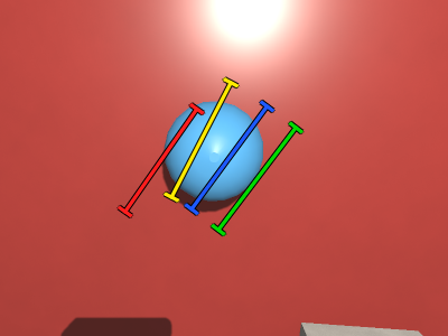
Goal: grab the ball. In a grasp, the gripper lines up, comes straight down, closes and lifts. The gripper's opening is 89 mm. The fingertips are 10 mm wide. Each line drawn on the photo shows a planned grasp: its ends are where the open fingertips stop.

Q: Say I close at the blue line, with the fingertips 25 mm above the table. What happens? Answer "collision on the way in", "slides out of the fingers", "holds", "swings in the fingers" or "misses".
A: holds
